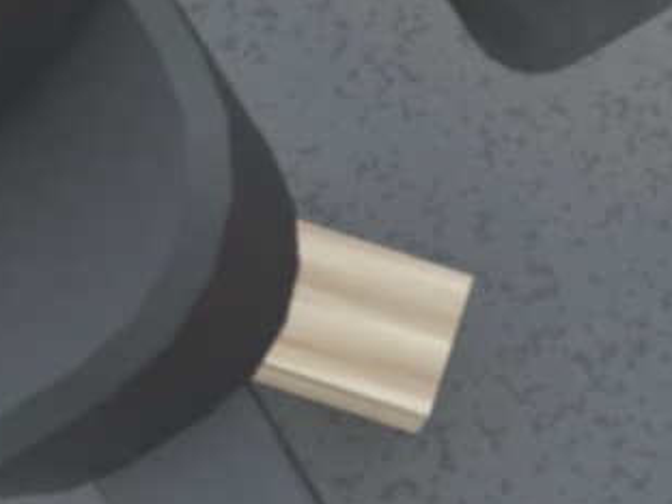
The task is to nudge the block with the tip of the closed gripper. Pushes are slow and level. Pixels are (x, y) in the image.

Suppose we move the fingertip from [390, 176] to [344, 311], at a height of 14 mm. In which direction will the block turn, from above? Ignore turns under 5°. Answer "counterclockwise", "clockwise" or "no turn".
no turn
